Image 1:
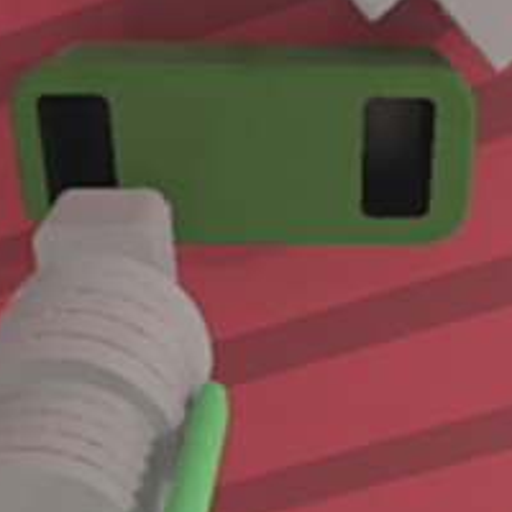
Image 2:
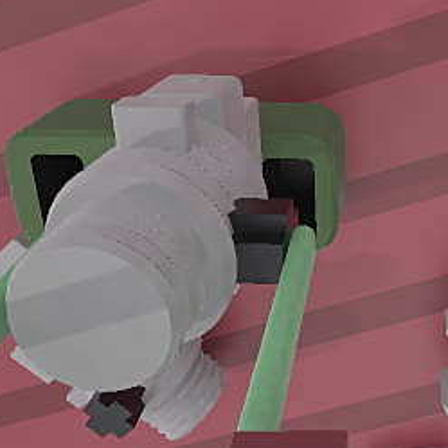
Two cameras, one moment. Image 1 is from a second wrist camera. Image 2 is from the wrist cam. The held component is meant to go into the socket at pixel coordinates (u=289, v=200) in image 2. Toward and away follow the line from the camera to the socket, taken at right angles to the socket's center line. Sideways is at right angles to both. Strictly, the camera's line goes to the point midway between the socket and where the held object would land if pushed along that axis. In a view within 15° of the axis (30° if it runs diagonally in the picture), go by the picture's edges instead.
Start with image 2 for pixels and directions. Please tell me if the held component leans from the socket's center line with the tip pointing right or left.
Right
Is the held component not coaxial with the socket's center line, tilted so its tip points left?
No
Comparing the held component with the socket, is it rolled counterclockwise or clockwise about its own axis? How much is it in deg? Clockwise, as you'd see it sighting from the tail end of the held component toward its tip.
Counterclockwise, 0.8 degrees
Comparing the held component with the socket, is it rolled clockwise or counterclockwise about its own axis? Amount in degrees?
Counterclockwise, 0.8 degrees
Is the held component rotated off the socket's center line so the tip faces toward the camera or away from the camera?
Away
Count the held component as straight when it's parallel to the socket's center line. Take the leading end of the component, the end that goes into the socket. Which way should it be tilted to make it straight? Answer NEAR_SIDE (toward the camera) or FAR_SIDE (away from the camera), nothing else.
NEAR_SIDE
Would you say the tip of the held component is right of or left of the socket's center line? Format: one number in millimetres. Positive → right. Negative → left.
-22.1
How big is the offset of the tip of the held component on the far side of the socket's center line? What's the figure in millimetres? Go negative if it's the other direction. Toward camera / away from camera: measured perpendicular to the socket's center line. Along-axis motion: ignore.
-13.5
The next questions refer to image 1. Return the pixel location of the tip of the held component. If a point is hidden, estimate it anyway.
(147, 247)
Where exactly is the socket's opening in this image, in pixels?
(78, 156)
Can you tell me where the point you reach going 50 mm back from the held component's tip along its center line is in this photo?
(101, 371)
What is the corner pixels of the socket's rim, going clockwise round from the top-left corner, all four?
(34, 93), (109, 93), (120, 216), (50, 216)
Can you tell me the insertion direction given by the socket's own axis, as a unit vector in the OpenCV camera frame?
[-0.01, -0.39, 0.92]
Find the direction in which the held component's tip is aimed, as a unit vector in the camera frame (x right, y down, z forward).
[-0.04, -0.43, 0.90]
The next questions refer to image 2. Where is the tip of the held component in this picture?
(240, 136)
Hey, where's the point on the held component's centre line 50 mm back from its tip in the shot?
(179, 210)
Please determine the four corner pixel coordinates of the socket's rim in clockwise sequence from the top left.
(261, 158), (313, 159), (316, 240), (266, 239)
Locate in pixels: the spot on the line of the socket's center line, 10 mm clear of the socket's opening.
(283, 215)
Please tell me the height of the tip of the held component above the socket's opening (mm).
0.8 mm
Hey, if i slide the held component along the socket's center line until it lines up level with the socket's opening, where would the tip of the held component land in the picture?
(241, 135)
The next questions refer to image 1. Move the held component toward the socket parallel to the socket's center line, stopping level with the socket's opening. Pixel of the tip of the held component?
(147, 246)
